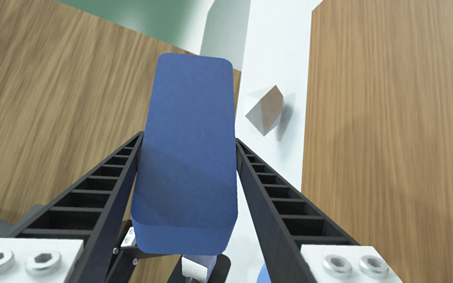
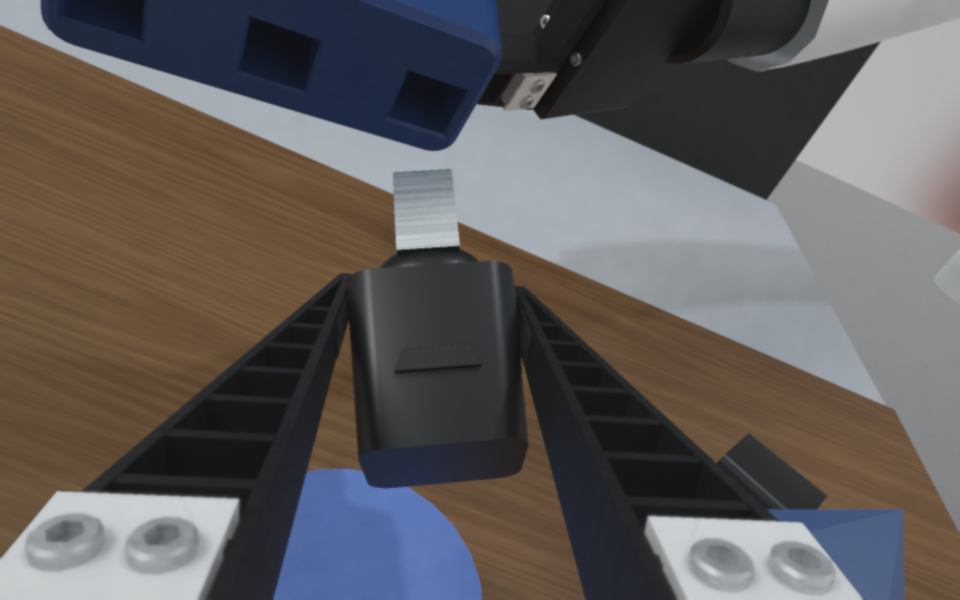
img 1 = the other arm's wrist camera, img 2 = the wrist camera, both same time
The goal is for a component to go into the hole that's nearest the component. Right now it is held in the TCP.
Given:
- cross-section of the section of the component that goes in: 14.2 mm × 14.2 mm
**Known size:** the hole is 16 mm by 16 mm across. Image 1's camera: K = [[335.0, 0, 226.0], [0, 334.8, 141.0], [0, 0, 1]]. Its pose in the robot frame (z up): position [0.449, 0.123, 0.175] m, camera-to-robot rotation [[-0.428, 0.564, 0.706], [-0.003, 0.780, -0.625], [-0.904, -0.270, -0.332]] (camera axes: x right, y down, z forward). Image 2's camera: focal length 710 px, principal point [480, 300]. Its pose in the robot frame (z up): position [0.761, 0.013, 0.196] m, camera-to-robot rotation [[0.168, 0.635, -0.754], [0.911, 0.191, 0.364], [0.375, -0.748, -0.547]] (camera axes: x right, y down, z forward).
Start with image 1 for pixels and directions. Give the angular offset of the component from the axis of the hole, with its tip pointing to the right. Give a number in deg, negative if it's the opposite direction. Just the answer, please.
-3
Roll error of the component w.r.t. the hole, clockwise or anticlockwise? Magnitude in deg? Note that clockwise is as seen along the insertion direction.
24° anticlockwise
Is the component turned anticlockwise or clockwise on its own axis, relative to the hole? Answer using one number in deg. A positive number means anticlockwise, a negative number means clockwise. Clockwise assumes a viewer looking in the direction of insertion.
+24
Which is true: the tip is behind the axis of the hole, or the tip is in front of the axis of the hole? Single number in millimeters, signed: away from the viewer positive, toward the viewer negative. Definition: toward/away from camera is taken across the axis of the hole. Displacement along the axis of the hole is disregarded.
-0.5
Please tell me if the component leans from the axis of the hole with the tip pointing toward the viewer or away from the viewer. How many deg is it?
4° away
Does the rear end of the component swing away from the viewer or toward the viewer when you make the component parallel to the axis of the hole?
Away
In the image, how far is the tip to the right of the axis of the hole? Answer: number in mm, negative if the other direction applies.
+6.1
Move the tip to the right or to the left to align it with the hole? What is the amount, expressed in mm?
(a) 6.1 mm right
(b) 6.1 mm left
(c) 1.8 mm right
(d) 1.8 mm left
b
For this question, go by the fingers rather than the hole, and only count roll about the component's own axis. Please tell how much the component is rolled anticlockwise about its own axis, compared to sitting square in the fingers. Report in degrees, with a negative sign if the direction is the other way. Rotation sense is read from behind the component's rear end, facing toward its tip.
+5
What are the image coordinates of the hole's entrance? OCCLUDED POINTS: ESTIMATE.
[191, 229]
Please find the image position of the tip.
[200, 251]
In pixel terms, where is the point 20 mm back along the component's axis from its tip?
[199, 267]
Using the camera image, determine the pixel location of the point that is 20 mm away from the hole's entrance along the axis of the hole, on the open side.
[189, 246]
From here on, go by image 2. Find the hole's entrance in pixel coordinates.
[427, 106]
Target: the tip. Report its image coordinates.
[423, 188]
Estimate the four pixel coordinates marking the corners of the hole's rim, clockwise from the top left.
[408, 72], [467, 92], [443, 136], [387, 118]
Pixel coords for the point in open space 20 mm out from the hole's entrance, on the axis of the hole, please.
[427, 161]
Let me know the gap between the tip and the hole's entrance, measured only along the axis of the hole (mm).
23.2
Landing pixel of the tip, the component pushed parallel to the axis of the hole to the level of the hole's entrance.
[422, 123]
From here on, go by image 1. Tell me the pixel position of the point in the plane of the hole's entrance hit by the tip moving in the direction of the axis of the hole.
[204, 232]
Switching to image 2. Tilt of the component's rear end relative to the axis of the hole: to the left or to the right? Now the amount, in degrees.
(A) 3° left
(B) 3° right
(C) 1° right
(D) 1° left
B
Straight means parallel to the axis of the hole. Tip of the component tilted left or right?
Left
